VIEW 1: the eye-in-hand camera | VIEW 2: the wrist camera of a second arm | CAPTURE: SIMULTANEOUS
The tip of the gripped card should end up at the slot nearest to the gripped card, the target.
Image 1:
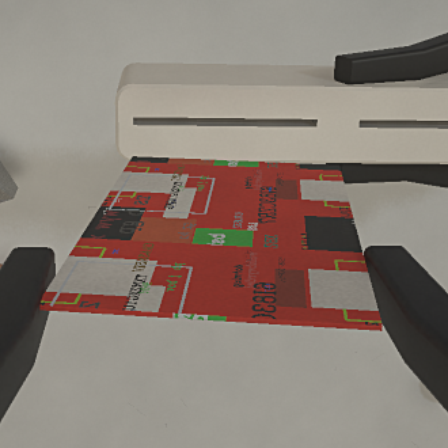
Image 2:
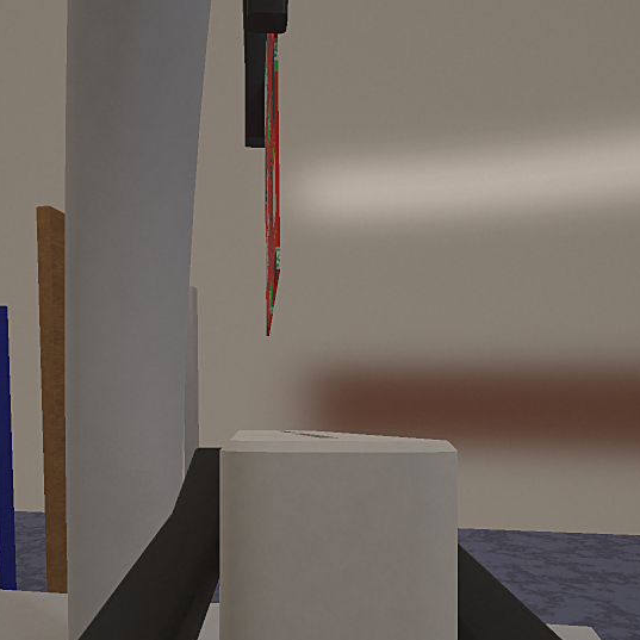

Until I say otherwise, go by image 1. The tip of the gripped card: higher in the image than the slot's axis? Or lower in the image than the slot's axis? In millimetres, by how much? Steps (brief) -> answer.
Tip at (234, 162), slot at (225, 122)
Gap along the axis ≈ 32.7 mm
Pushed straight in, it lands at (224, 131)
Its miss has a component of 9.2 px toward the bottom of the picture
Scale that way ≈ 3.25 px/mm
Offset = 9.2 / 3.25 = 2.8 mm
Answer: Lower, 2.8 mm
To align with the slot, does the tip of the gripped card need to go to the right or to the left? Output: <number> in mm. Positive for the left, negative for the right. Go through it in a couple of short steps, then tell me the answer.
Tip at (234, 162), slot at (225, 122)
Gap along the axis ≈ 32.7 mm
Pushed straight in, it lands at (224, 131)
Its miss has a component of 1.2 px to the left
Scale that way ≈ 3.31 px/mm
Offset = 1.2 / 3.31 = 0.4 mm
Answer: -0.4
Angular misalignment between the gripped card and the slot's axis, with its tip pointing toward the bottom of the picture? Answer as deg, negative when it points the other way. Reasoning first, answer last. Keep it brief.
Tip at (234, 162)
50 mm back along its center line: (221, 232)
If it were straight, that would be at (258, 232)
The difference has a component of 0.3 px toward the bottom of the picture
At about 4.65 px/mm, that's 0.3 / 4.65 = 0.1 mm
Its rear end leans asin(0.1 / 50) = 0° that way
Answer: 0
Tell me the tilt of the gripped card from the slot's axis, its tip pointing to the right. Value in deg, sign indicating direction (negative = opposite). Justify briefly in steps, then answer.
Tip at (234, 162)
50 mm back along its center line: (221, 232)
If it were straight, that would be at (258, 232)
The difference has a component of 36.5 px to the left
At about 4.99 px/mm, that's 36.5 / 4.99 = 7.3 mm
Its rear end leans asin(7.3 / 50) = 8° that way, so its tip points to the right
Answer: +8
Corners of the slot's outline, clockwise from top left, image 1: (133, 117), (317, 119), (316, 127), (133, 125)
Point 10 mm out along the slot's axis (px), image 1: (228, 130)
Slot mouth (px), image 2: (282, 431)
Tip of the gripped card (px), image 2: (272, 307)
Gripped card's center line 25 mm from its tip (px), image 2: (271, 219)
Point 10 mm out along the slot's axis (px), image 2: (282, 393)
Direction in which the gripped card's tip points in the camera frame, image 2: [0.01, 0.99, -0.15]
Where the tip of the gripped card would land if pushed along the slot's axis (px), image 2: (272, 431)
